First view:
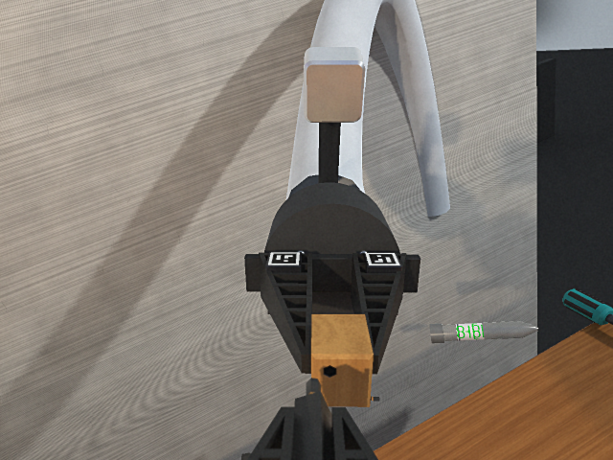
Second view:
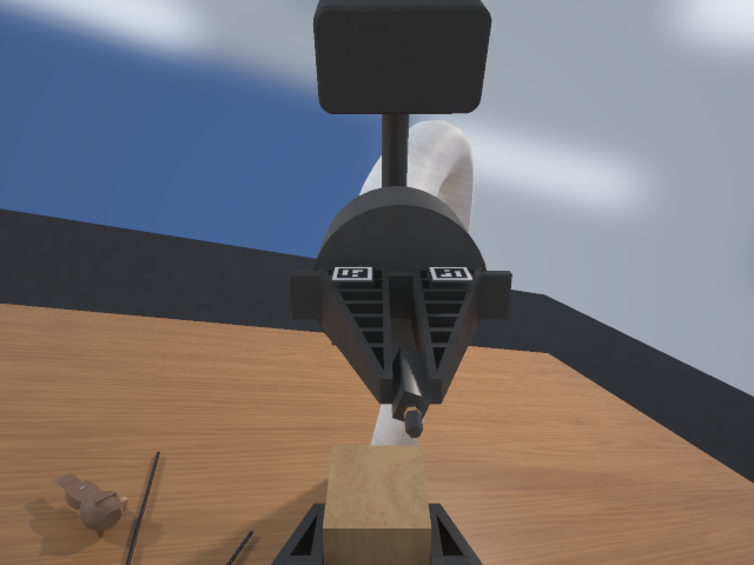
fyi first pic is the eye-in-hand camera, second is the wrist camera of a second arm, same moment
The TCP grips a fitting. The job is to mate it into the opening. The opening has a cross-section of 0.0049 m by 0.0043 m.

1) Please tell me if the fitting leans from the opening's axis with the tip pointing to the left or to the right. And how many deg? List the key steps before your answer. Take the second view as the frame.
Tip at [414, 432]
30 mm back along its center line: [407, 372]
If it were straight, that would be at [407, 372]
The difference has a component of 0.0 px to the left
At about 3.19 px/mm, that's 0.0 / 3.19 = 0.0 mm
Its rear end leans asin(0.0 / 30) = 0° that way
Answer: 0 degrees

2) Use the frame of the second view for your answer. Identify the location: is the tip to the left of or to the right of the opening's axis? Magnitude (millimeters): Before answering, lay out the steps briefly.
Tip at [414, 432], opening at [393, 463]
Gap along the axis ≈ 8.6 mm
Pushed straight in, it lands at [417, 454]
Its miss has a component of 23.8 px to the right
Scale that way ≈ 4.12 px/mm
Offset = 23.8 / 4.12 = 5.8 mm
Answer: right, 5.8 mm

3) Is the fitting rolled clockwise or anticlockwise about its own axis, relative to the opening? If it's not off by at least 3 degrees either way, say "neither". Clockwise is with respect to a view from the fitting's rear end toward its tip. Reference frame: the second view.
anticlockwise

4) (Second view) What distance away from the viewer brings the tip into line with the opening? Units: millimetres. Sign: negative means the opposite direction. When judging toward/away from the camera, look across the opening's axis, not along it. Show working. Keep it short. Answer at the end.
The second view: tip at [414, 432], opening at [393, 463]
The first view: tip at [313, 382], opening at [329, 371]
Let g be the gap along the axis, d the offset away from the second view's camera, and s the offset to the right in the second view
s ≈ 5.8 mm
In the second view it looks 7.3 mm out along the axis: 0.64 g - 0.77 d + 0.03 s = 7.3
In the first view it looks 3.2 mm out along the axis: 0.64 g + 0.76 d - 0.11 s = 3.2
Solving: g = 8.5 mm, d = -2.1 mm
Answer: 2.1

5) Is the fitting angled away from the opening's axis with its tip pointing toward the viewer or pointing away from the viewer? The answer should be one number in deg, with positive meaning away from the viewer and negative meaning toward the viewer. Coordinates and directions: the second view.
0

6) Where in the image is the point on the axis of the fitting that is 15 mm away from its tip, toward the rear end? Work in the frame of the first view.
[313, 419]

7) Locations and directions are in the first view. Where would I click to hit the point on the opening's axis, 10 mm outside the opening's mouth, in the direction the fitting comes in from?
[331, 392]

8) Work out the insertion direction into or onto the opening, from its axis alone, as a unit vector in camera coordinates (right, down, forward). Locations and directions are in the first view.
[0.02, -0.35, 0.94]

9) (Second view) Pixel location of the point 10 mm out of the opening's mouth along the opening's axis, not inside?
[392, 437]

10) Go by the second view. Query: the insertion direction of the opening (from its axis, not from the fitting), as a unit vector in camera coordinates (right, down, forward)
[0.00, 0.35, -0.94]

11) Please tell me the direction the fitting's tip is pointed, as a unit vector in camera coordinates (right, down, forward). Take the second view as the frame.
[0.00, 0.35, -0.94]

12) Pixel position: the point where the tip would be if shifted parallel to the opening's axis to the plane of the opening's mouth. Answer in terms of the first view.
[313, 364]
